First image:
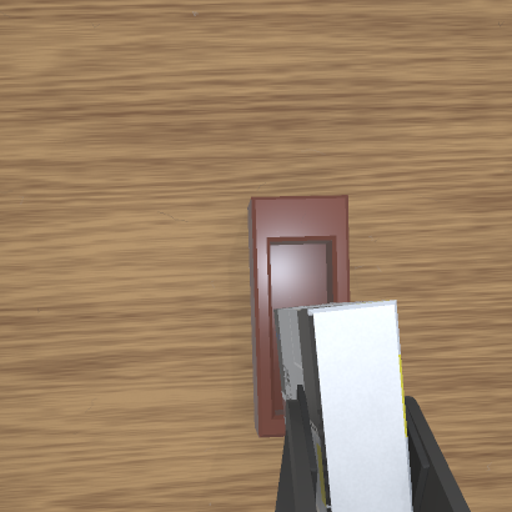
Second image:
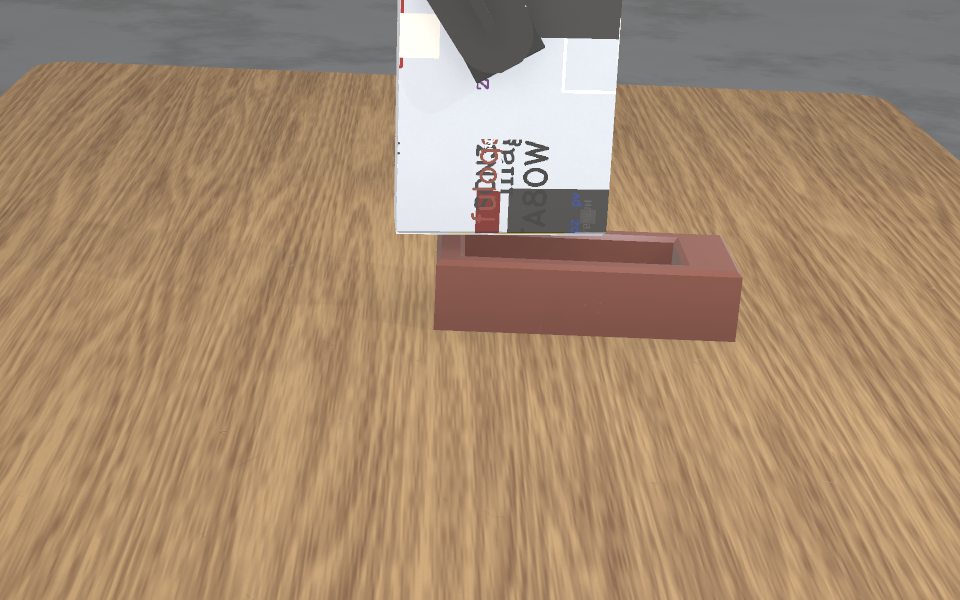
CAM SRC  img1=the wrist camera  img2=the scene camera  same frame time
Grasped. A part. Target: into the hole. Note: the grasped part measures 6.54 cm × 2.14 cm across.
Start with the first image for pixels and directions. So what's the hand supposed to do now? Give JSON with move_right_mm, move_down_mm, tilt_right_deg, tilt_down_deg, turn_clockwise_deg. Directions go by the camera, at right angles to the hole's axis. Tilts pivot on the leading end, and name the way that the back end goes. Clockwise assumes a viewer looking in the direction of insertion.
{"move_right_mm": -1.2, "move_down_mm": -23.9, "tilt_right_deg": 1, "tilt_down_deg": -1, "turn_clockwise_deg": 4}
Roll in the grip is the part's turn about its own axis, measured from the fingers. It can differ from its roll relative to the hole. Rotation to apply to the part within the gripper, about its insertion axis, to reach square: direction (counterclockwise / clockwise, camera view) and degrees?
clockwise, 4.2°
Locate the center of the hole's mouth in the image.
(303, 328)
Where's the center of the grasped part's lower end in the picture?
(309, 390)
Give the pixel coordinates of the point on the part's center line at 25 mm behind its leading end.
(321, 401)
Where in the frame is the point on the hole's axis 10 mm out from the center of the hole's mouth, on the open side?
(308, 328)
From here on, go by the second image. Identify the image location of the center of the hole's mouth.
(572, 246)
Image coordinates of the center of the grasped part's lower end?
(498, 225)
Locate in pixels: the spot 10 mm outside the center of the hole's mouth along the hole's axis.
(574, 216)
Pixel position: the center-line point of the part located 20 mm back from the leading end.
(501, 164)
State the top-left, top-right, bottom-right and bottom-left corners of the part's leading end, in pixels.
(395, 215), (594, 216), (603, 235), (397, 233)
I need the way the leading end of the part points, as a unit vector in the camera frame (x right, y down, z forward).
[-0.04, 0.94, 0.35]
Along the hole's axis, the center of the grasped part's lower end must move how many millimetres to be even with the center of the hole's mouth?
6 mm
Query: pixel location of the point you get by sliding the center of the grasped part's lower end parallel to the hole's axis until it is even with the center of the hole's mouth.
(497, 243)
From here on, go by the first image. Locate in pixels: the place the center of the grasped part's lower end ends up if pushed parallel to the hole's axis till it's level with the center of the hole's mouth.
(306, 388)
